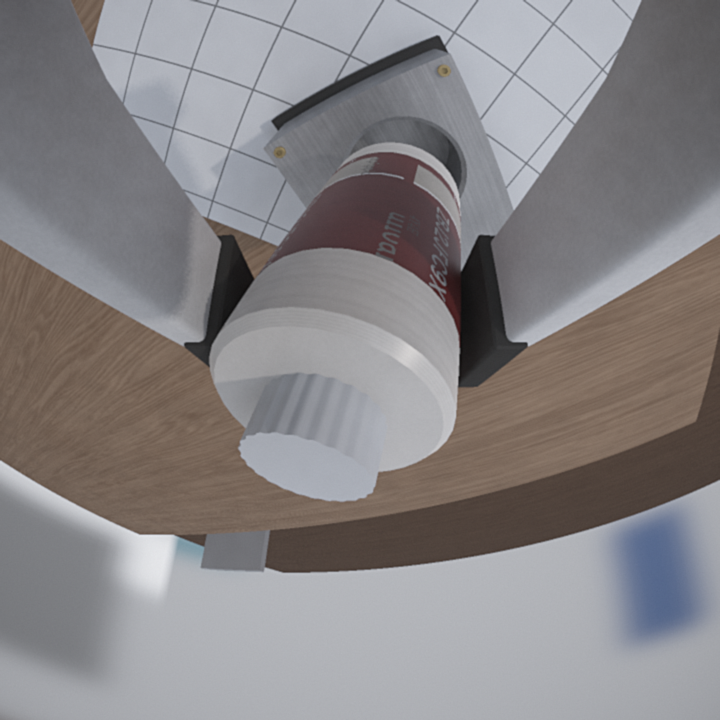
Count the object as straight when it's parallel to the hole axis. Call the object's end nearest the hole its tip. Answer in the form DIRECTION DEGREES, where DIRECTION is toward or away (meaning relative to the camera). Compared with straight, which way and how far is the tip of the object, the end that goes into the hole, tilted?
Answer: away 3
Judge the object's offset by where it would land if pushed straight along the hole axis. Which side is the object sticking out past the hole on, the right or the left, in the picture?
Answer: left
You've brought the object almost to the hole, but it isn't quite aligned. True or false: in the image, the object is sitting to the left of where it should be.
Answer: True
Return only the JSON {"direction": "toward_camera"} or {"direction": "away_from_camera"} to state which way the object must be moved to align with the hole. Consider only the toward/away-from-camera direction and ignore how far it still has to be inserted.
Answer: {"direction": "away_from_camera"}
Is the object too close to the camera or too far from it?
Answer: Too close
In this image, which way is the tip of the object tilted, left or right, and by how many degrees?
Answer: Right, 9 degrees
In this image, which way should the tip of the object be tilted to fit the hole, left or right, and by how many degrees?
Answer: Left, 9 degrees
